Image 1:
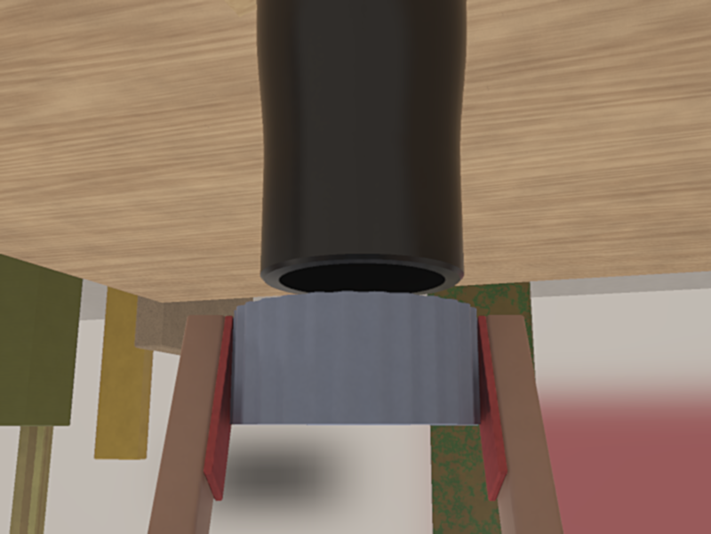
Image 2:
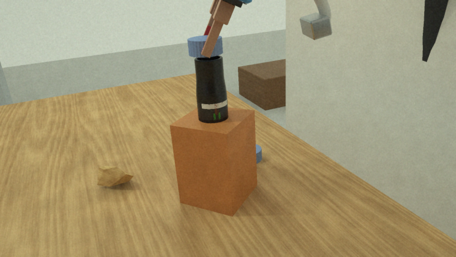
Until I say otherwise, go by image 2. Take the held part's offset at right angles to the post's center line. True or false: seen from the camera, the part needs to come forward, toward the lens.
True

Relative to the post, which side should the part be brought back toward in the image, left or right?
Right

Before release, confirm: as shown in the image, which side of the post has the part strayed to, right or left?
Left

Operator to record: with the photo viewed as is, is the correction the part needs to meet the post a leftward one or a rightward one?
Rightward
